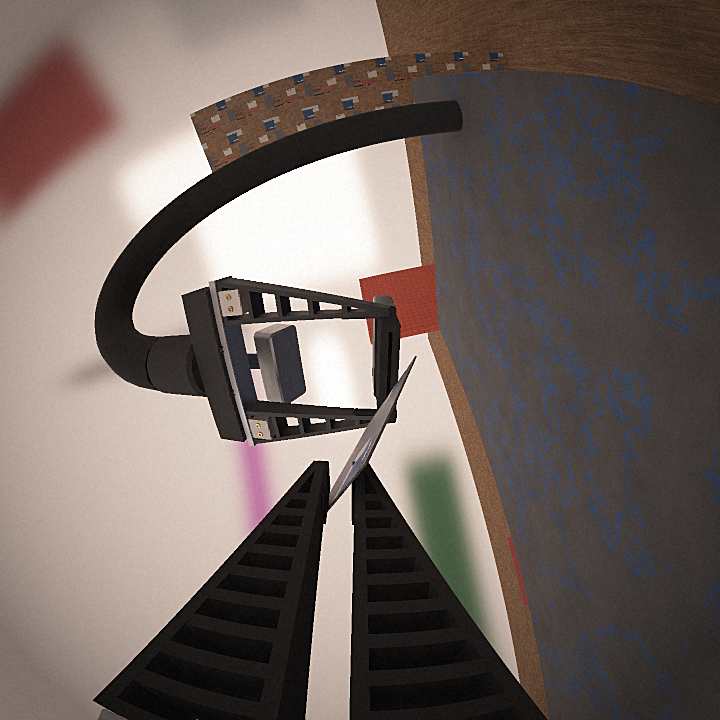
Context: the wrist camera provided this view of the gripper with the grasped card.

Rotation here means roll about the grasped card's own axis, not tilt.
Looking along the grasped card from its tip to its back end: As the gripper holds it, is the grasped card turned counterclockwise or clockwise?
Counterclockwise

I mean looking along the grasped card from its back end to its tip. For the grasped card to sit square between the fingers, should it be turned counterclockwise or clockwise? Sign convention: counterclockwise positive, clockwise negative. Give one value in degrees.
28

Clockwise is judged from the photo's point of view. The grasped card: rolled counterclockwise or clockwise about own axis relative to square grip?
Clockwise
